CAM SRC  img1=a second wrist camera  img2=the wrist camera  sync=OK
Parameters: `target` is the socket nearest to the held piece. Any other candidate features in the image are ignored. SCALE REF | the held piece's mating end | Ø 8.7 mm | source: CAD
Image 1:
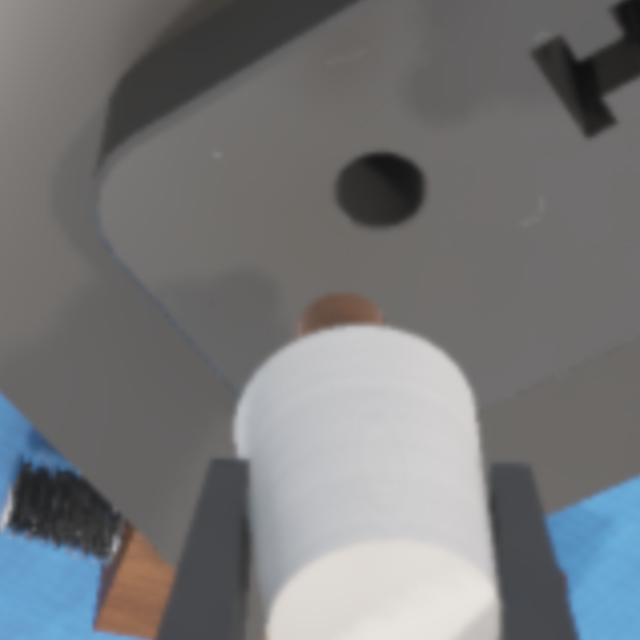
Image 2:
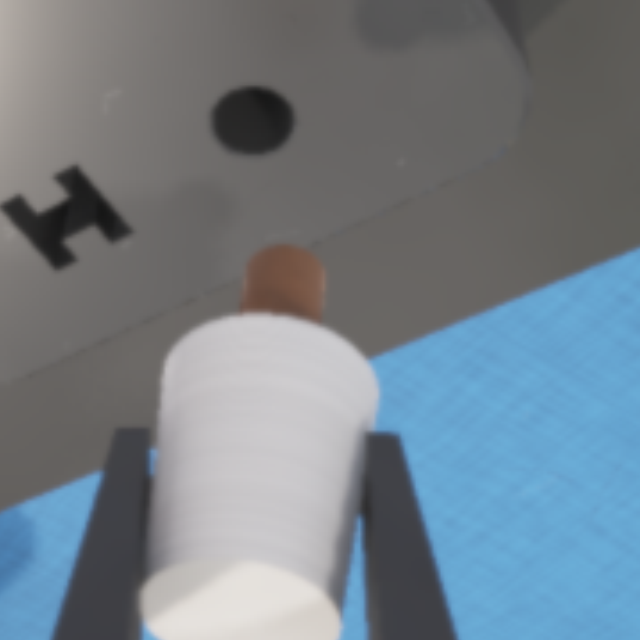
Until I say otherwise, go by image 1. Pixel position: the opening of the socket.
[380, 192]

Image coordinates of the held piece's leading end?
[340, 328]

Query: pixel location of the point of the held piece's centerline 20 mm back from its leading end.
[358, 450]

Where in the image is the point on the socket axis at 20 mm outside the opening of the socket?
[385, 302]

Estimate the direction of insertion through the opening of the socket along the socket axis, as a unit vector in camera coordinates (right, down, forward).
[0.05, -0.63, 0.78]

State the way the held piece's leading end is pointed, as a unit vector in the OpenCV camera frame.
[-0.02, -0.55, 0.83]

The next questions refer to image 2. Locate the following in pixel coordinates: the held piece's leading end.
[285, 272]

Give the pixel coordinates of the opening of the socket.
[252, 123]

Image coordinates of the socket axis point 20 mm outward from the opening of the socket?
[246, 228]

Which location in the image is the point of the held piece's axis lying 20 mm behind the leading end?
[266, 416]

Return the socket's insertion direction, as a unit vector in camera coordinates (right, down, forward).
[0.10, -0.68, 0.73]

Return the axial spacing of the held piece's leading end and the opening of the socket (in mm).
25.7

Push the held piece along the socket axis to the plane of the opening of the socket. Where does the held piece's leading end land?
[290, 132]

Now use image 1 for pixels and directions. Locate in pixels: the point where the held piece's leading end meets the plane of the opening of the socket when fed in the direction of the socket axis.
[339, 183]

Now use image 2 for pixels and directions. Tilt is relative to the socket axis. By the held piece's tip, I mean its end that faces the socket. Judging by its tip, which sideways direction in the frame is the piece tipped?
Right

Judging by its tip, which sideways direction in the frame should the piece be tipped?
Left

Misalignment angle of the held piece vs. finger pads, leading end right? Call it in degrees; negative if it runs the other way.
6

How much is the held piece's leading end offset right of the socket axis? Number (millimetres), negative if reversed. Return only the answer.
4.6

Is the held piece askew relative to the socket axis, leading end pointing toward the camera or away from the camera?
toward

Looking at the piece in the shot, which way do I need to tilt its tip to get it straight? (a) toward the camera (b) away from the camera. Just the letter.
b

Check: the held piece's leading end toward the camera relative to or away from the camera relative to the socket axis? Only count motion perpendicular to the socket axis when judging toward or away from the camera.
away

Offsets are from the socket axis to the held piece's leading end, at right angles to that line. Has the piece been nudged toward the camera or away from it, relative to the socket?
Away from it

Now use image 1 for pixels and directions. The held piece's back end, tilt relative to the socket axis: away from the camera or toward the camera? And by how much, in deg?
5° toward

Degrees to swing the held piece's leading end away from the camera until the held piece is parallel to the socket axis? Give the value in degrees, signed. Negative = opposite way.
-5
